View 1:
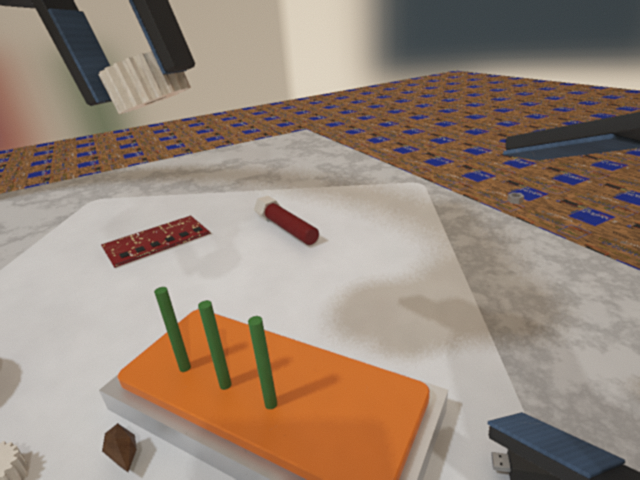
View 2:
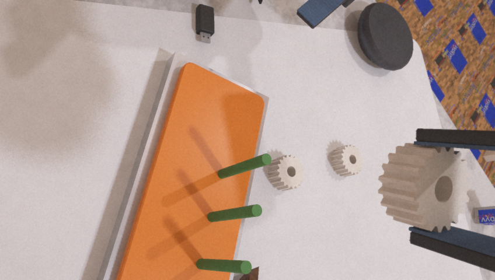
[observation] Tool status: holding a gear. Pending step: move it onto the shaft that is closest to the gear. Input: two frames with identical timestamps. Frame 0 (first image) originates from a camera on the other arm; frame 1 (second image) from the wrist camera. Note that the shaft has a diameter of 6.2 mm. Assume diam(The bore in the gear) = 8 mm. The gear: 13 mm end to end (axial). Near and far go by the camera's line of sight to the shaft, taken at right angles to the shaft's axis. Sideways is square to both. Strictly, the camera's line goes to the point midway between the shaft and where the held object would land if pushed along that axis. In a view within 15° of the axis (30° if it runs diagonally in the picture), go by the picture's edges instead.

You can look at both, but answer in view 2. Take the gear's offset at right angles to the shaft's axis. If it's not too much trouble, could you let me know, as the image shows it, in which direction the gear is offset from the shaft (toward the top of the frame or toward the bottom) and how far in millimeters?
Toward the top of the frame, 1.8 mm

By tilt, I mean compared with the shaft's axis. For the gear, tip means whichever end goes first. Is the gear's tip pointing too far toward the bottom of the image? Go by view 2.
No

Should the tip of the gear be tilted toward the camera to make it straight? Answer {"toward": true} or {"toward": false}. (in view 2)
{"toward": true}

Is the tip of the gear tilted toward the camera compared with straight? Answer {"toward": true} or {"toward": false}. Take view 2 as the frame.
{"toward": false}

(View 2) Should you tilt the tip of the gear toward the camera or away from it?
toward
